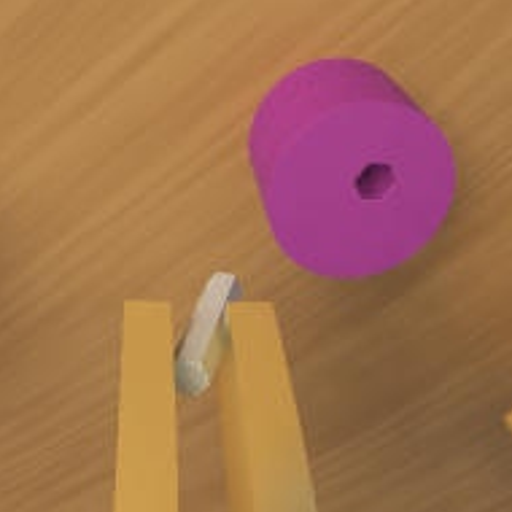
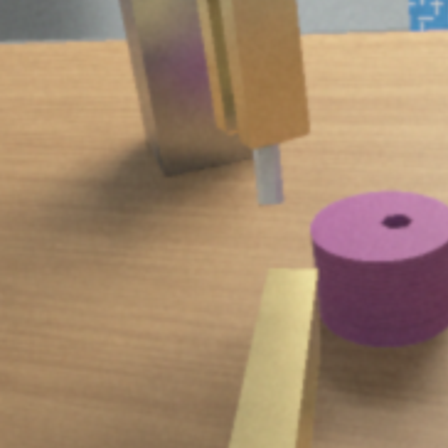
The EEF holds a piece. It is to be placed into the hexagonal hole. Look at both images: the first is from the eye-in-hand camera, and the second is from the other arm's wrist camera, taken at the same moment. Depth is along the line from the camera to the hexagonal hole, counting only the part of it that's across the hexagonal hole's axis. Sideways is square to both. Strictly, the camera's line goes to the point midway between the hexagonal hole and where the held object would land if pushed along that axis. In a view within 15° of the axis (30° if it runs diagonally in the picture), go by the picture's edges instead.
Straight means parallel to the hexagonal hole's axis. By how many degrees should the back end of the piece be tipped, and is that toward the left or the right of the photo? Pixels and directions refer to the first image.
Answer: 11°, toward the right.
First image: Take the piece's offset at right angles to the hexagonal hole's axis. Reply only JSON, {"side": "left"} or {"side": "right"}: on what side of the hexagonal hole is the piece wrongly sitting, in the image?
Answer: {"side": "left"}
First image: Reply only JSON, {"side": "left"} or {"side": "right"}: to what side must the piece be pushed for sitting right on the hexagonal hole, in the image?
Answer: {"side": "right"}
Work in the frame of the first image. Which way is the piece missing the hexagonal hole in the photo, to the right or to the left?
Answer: It's missing it to the left.
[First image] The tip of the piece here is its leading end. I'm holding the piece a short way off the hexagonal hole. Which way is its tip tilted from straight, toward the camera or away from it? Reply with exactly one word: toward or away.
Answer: away
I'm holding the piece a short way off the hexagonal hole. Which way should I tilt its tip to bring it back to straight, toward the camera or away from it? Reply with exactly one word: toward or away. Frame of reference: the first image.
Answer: toward
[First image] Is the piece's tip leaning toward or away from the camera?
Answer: It's leaning away from the camera.
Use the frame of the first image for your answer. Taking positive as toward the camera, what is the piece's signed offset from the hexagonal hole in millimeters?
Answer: -10.6 mm
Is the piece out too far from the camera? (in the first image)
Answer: Yes
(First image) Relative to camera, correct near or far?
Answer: Near
